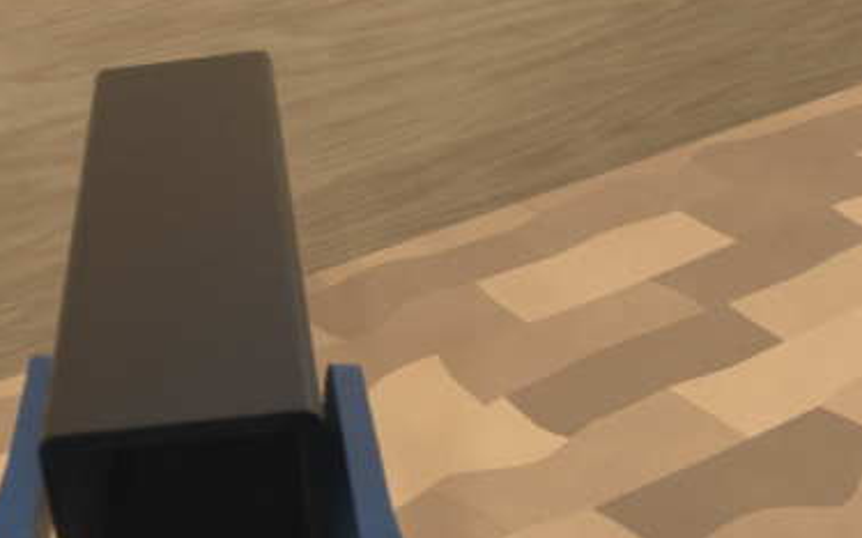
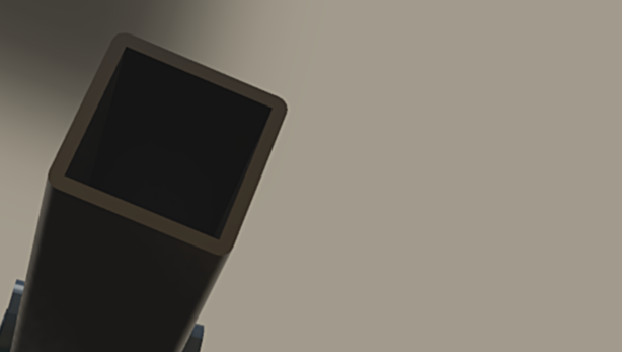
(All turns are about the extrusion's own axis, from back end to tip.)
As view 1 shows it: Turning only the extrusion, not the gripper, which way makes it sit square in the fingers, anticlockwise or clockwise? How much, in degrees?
Clockwise, 9°
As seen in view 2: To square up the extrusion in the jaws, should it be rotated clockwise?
No
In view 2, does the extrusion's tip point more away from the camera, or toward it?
Toward
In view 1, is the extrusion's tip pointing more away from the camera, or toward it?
Away
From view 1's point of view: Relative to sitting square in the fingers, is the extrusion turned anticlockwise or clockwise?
Anticlockwise
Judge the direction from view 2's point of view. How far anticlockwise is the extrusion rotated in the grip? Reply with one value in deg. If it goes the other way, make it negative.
-9
